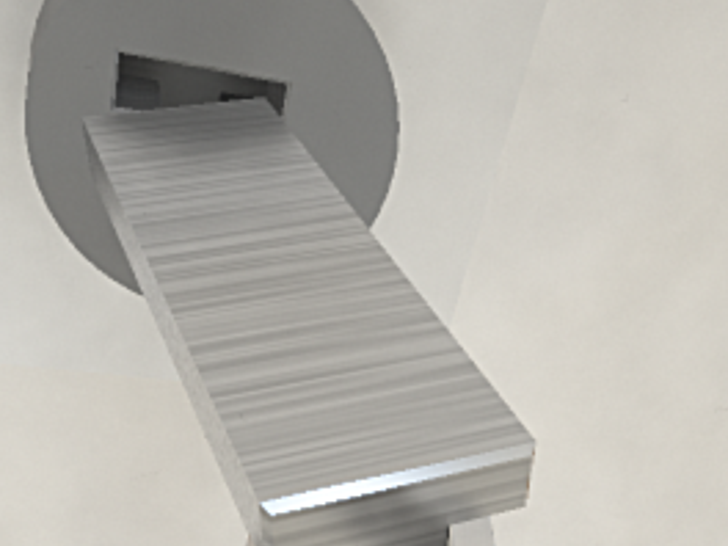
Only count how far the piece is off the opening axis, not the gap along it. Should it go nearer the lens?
No
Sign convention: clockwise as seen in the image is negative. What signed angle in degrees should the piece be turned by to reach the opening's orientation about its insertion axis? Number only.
-13
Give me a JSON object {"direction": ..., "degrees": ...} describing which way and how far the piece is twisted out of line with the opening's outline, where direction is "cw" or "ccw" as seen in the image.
{"direction": "ccw", "degrees": 13}
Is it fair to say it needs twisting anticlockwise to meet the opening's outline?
No
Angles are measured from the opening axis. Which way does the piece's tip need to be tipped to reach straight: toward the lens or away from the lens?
Away from the lens, by 4°.
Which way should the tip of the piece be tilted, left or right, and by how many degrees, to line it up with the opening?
Right, 9 degrees
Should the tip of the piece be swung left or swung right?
It should be swung right.
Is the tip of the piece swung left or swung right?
It's swung left.
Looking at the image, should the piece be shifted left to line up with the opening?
No
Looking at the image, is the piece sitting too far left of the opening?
Yes
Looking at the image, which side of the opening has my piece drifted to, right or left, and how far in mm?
Left, 4.5 mm
